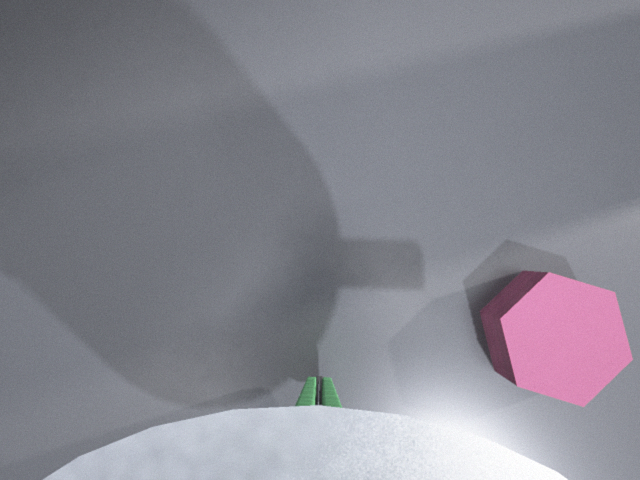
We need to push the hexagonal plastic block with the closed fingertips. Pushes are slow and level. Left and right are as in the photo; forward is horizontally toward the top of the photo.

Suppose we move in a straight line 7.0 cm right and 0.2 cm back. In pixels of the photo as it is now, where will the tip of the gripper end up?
(558, 397)

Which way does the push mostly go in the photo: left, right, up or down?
right

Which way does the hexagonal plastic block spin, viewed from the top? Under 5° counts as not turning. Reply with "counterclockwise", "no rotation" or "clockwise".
counterclockwise
